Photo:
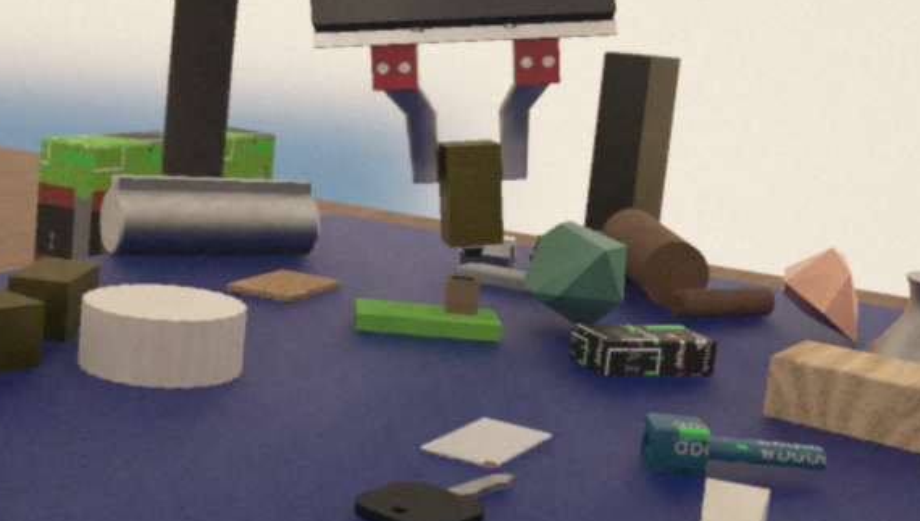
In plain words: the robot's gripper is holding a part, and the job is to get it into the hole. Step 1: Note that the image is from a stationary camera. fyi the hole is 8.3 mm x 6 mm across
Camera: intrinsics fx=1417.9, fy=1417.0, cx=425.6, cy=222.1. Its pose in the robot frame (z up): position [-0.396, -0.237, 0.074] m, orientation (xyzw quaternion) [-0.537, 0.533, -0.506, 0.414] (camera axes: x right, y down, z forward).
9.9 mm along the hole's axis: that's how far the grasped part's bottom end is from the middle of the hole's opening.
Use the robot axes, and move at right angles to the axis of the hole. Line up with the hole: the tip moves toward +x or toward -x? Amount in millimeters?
Can't tell exactly from this view: probably between 6.0 mm -x and 7.0 mm +x. I'd look again from closer, or from another side.
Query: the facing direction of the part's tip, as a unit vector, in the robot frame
[-0.01, -0.14, -0.99]
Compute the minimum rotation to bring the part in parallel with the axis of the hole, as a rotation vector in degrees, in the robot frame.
[8, -1, 0]
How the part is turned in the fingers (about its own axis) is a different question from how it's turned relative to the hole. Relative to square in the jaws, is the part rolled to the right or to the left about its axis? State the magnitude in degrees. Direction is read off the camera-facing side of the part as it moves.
Can't tell exactly from this view: probably between 11 degrees left and 26 degrees right. A closer look or another angle would help.
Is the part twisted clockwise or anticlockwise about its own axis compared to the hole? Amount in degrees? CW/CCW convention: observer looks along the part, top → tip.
Hard to tell from this view: probably between 17 degrees clockwise and 20 degrees anticlockwise. A closer look or another angle would help.
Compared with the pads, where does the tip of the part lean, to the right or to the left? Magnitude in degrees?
0 degrees
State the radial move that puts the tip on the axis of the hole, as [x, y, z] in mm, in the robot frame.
[4.8, 2.0, 0.0]
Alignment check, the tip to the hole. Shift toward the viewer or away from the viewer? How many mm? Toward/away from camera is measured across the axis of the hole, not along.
Hard to tell from this view: somewhere between 2.0 mm away and 18.0 mm away. I'd look again from closer, or from another side.
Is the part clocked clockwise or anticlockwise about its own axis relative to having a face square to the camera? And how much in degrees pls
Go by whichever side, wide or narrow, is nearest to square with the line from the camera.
Unclear from this view: probably between 16 degrees clockwise and 21 degrees anticlockwise. A closer look or another angle would help.
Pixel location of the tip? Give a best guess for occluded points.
(472, 256)
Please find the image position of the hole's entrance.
(463, 278)
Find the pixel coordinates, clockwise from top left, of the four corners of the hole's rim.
(452, 275), (473, 277), (474, 280), (453, 278)
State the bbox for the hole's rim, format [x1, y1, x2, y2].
[452, 275, 474, 280]
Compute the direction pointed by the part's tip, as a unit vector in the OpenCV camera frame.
[0.04, 0.99, 0.15]
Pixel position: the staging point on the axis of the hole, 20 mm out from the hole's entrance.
(468, 228)
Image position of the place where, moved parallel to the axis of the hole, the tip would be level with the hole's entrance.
(469, 280)
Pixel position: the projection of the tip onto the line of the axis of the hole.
(466, 253)
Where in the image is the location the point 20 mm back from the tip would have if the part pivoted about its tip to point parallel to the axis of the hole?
(478, 205)
